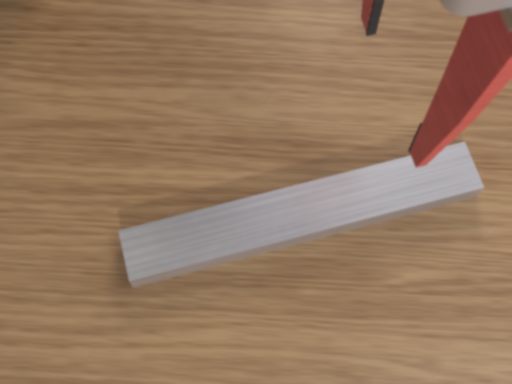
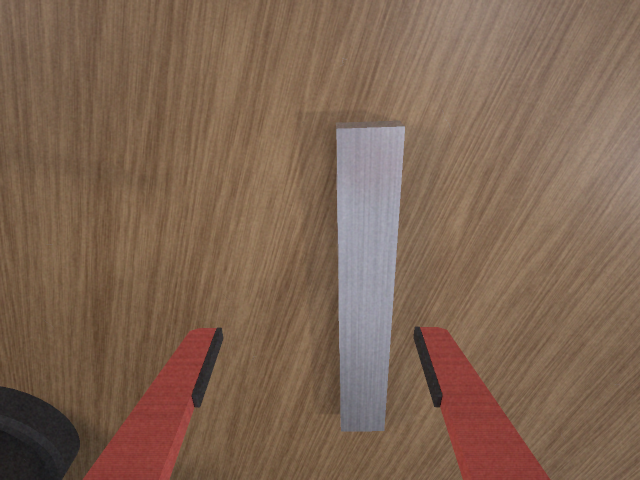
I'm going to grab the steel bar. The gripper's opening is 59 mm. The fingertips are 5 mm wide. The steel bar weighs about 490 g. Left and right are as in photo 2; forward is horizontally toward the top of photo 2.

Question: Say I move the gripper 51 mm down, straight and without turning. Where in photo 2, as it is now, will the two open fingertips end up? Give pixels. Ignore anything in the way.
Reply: (251, 250) and (388, 249)

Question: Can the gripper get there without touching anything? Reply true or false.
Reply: true
